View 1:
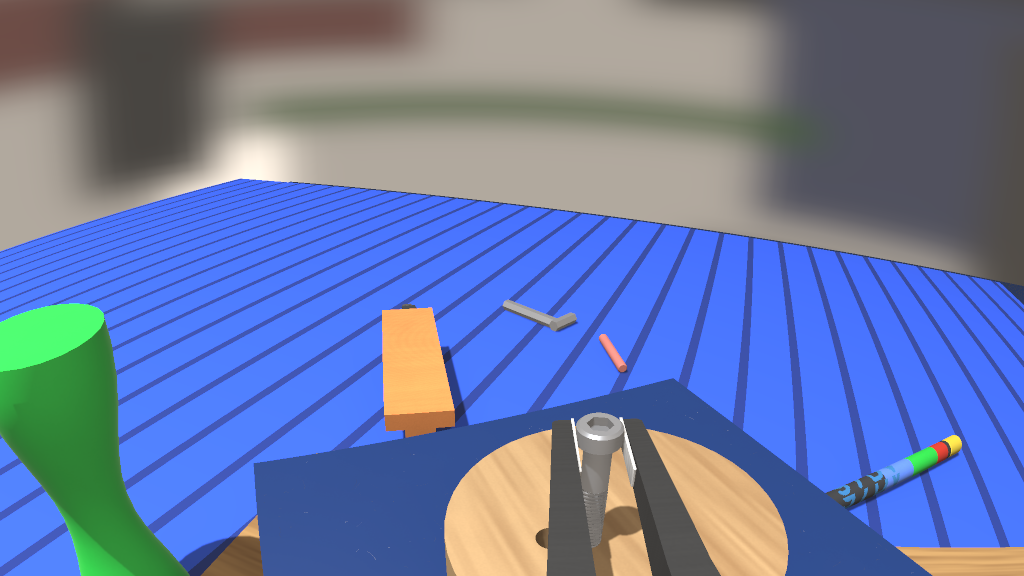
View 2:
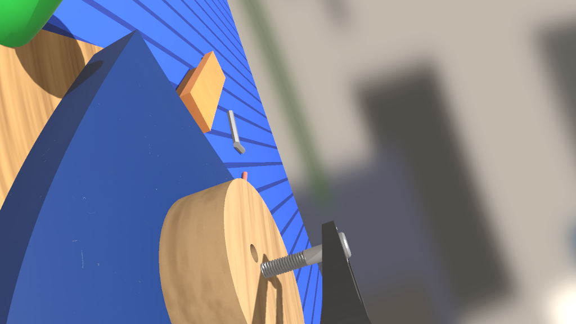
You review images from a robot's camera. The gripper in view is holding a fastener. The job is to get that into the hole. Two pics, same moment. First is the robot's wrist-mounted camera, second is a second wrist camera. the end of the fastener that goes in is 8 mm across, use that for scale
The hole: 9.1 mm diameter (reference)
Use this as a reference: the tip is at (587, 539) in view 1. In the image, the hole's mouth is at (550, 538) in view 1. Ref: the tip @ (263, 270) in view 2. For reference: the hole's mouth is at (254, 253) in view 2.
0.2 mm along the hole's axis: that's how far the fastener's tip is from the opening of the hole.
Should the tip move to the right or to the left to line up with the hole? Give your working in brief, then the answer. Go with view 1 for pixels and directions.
Tip at (587, 539), hole at (550, 538)
Gap along the axis ≈ 0.2 mm
Pushed straight in, it lands at (587, 540)
Its miss has a component of 37.0 px to the right
Scale that way ≈ 3.39 px/mm
Offset = 37.0 / 3.39 = 10.9 mm
Answer: left

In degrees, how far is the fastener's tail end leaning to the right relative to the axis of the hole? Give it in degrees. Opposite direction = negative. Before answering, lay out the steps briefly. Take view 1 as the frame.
Tip at (587, 539)
30 mm back along its center line: (596, 461)
If it were straight, that would be at (598, 461)
The difference has a component of 2.1 px to the left
At about 3.75 px/mm, that's 2.1 / 3.75 = 0.6 mm
Its tail end leans asin(0.6 / 30) = 1° that way, so its tip points to the right
Answer: -1
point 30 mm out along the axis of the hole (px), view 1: (557, 459)
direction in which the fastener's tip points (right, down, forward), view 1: [-0.01, 0.94, 0.35]
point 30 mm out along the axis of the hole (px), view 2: (315, 234)
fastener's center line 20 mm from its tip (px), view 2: (302, 259)
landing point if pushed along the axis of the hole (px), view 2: (263, 271)
